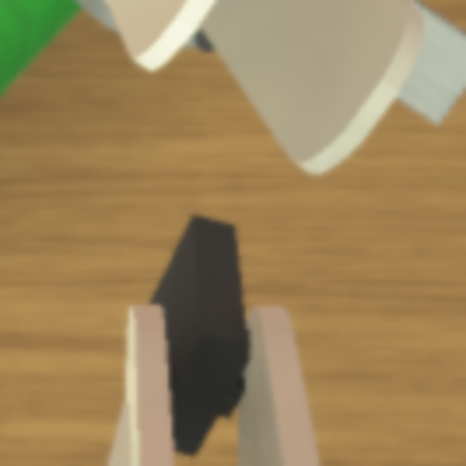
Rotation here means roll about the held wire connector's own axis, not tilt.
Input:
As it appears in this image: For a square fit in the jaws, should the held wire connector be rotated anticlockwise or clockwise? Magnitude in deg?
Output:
18° anticlockwise
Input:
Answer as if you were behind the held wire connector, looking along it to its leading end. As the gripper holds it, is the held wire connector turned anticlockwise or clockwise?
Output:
Clockwise
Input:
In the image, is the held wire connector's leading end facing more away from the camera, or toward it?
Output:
Away
